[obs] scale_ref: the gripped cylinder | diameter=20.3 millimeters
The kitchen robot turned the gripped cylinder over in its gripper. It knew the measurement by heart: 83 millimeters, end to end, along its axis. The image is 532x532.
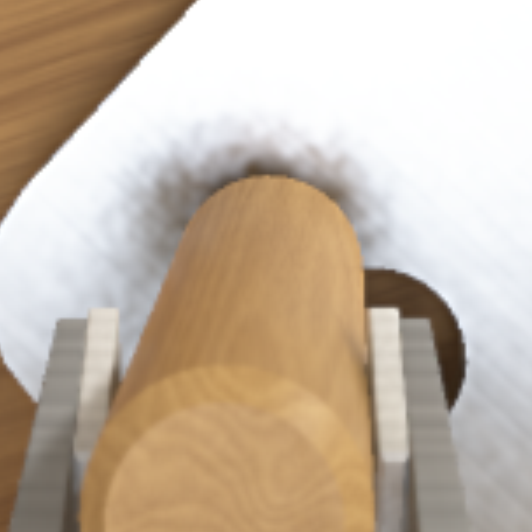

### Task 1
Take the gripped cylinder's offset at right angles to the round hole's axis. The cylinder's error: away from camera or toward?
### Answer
Toward the camera.
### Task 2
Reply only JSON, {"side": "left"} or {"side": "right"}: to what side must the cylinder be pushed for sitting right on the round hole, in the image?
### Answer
{"side": "right"}
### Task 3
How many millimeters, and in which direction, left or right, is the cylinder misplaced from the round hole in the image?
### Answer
10.6 mm, left
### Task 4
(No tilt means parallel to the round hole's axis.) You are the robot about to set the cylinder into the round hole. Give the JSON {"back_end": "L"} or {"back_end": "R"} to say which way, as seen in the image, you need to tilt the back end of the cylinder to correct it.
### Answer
{"back_end": "R"}
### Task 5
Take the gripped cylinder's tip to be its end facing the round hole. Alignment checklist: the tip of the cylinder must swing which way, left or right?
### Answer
left
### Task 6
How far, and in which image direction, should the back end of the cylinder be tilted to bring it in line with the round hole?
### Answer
2° to the right
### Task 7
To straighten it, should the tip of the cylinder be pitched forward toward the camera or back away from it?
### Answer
The tip should be pitched forward toward the camera.
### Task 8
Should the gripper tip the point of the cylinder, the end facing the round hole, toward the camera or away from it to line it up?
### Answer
Toward the camera
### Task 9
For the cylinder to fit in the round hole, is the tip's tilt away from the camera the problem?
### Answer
Yes
